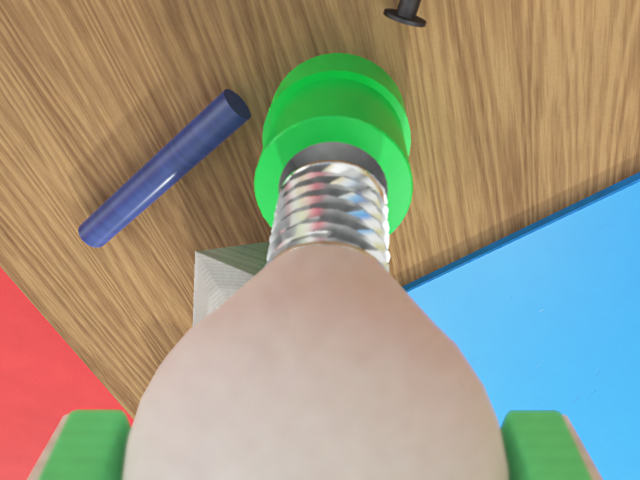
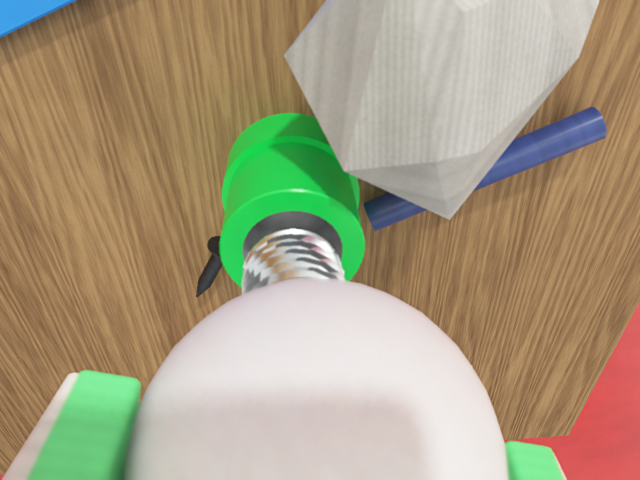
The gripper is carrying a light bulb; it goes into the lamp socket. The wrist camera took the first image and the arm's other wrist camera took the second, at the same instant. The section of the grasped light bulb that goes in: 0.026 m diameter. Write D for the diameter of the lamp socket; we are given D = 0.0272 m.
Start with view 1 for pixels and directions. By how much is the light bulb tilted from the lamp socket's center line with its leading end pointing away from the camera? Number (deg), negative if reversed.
-11.1
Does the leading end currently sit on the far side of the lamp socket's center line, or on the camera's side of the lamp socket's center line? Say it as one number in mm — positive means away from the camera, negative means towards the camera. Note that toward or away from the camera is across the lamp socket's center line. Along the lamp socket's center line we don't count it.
-1
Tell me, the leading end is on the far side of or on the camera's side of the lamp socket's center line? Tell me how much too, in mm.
camera's side, 1 mm
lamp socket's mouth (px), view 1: (332, 192)
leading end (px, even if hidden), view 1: (332, 200)
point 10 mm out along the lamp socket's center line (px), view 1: (331, 214)
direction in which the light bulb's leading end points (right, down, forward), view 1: [0.06, -0.73, 0.68]
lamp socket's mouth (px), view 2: (292, 252)
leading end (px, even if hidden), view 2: (292, 270)
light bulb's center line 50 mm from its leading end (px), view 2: (310, 415)
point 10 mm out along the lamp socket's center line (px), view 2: (293, 276)
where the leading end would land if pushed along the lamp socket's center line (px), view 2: (291, 256)
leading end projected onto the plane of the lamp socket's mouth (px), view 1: (332, 187)
